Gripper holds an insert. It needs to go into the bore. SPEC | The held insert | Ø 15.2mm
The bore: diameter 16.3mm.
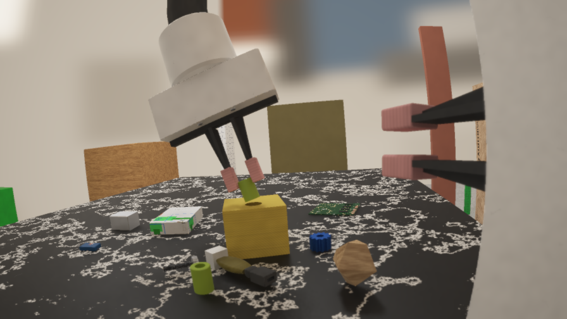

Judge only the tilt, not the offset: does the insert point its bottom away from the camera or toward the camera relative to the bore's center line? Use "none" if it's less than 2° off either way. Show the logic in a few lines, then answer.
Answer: If it were straight, the insert would be seen about 79° from end-on
It's seen about 88° from end-on
Its upper end leans 88 - 79 = 9° away from the camera, so its bottom points toward the camera
Answer: toward

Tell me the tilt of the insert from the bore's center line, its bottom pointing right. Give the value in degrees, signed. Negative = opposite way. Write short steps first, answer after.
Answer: Bottom at (252, 199)
20 mm back along its center line: (244, 179)
If it were straight, that would be at (250, 178)
The difference has a component of 6.1 px left
At about 1.05 px/mm, that's 6.1 / 1.05 = 5.8 mm
Its upper end leans asin(5.8 / 20) = 17° that way, so its bottom points right
Answer: 17

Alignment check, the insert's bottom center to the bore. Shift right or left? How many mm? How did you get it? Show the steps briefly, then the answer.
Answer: Bottom at (252, 199), bore at (253, 203)
Gap along the axis ≈ 4.0 mm
Pushed straight in, it lands at (252, 203)
Its miss has a component of 0.4 px left
Scale that way ≈ 1.05 px/mm
Offset = 0.4 / 1.05 = 0.4 mm
Answer: 0.4 mm right
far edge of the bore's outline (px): (253, 202)
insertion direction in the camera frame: [0.07, 0.99, 0.07]
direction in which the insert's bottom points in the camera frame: [0.37, 0.93, -0.05]
